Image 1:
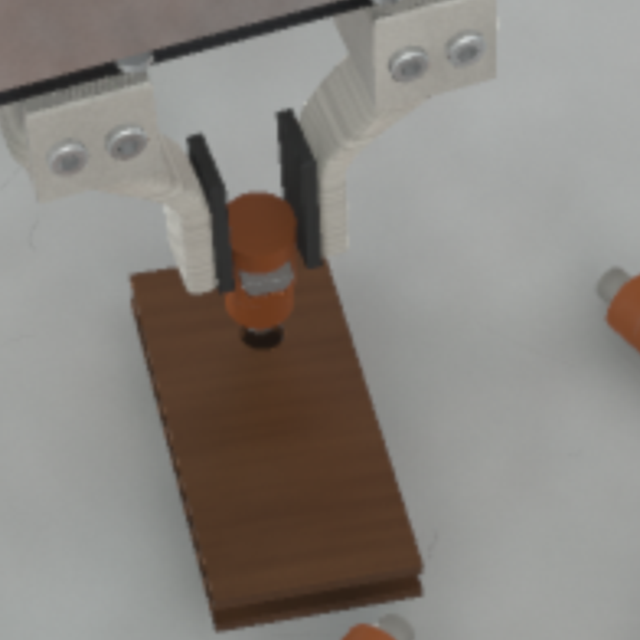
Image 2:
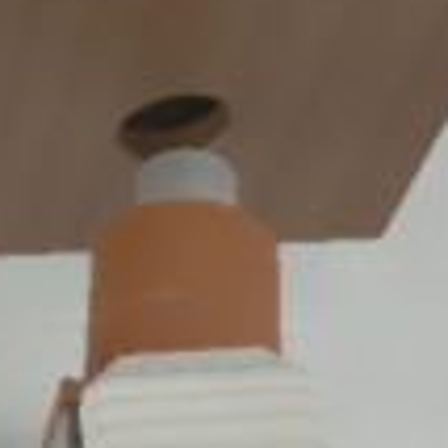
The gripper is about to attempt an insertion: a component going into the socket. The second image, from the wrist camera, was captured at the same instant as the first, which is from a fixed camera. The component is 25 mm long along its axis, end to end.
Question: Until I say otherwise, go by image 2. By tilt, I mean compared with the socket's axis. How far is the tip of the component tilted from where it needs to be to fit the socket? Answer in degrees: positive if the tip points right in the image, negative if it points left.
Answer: +10.0°
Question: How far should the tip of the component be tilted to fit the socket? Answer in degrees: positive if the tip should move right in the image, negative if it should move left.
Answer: -10.0°
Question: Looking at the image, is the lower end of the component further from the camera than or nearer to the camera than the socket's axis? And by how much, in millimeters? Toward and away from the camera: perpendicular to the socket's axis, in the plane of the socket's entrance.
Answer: 0 mm
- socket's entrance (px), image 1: (262, 333)
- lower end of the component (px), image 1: (260, 317)
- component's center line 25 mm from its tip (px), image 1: (257, 225)
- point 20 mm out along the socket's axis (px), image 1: (261, 238)
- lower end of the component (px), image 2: (186, 178)
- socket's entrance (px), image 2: (174, 130)
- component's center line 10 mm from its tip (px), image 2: (183, 328)
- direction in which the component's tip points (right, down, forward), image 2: [0.08, -0.87, 0.48]
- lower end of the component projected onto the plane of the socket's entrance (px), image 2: (175, 126)
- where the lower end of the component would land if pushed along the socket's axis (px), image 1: (260, 333)
